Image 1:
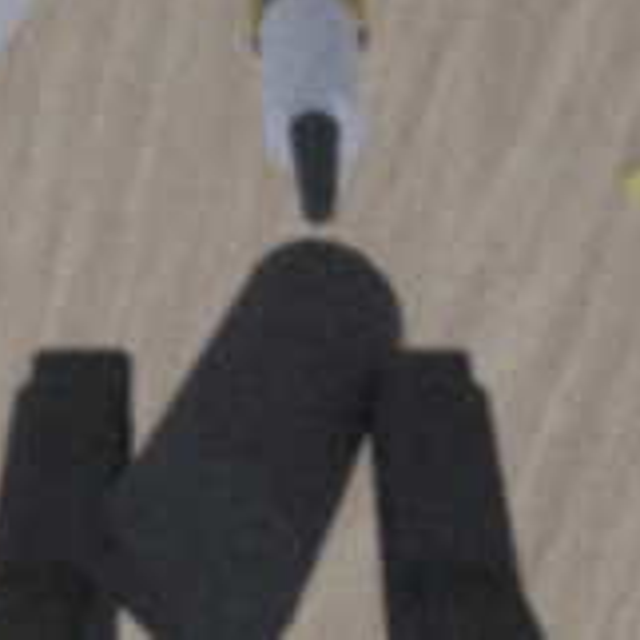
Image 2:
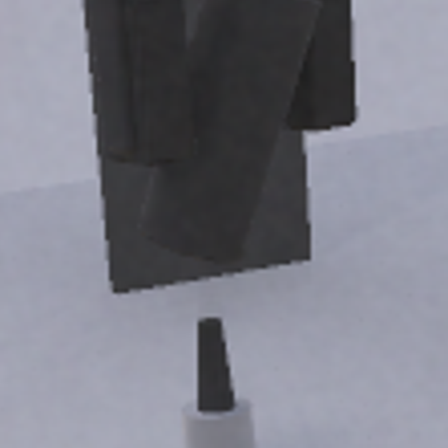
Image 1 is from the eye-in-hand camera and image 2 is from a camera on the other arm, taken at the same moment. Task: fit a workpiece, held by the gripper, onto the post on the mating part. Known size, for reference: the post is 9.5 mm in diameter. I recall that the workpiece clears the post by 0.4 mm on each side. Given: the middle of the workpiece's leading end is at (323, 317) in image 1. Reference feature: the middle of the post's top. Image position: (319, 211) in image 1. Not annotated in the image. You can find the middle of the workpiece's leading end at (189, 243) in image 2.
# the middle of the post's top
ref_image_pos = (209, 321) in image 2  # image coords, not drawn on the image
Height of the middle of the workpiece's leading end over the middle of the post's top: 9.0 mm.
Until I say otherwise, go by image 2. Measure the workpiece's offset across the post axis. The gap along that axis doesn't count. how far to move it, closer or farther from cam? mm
closer, 2.4 mm
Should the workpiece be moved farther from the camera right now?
No
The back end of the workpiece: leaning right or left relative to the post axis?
Right
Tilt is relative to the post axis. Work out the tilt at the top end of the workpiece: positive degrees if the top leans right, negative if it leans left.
+21°
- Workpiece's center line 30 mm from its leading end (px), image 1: (203, 551)
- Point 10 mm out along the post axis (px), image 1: (323, 295)
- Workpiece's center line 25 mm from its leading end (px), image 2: (251, 35)
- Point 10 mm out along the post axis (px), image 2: (203, 238)
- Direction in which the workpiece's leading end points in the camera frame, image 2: [-0.27, 0.91, 0.31]
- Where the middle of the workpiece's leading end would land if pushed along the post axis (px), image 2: (195, 316)
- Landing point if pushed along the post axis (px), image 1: (318, 240)
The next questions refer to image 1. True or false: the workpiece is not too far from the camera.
False
